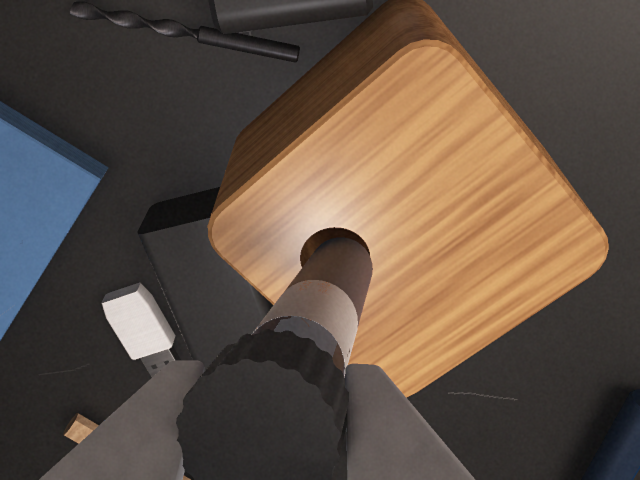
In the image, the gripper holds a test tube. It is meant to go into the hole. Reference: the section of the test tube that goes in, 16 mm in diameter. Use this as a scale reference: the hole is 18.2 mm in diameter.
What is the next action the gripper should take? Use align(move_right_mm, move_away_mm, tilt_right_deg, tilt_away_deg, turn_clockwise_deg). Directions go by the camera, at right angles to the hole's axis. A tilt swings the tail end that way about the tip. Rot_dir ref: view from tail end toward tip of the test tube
align(-1.6, -0.3, 6, 18, 0)
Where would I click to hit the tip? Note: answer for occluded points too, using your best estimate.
(341, 267)
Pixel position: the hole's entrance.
(335, 258)
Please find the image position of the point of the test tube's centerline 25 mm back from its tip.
(330, 290)
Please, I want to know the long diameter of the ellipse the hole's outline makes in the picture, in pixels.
70
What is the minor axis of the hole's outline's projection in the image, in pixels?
61
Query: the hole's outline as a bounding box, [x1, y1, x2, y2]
[300, 227, 370, 288]
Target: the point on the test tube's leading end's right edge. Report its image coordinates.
(369, 267)
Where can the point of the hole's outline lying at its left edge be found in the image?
(300, 259)
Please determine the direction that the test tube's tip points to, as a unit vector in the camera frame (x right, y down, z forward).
[0.13, -0.16, 0.98]
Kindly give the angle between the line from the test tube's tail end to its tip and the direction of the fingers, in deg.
19
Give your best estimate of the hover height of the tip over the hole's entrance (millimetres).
4.4
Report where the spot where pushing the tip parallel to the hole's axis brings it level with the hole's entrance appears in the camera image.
(341, 259)
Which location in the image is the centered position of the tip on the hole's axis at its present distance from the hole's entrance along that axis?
(335, 267)
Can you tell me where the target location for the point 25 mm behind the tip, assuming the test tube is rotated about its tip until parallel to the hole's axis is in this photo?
(343, 323)
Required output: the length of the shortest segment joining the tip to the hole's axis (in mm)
1.6
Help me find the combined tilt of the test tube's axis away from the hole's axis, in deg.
19
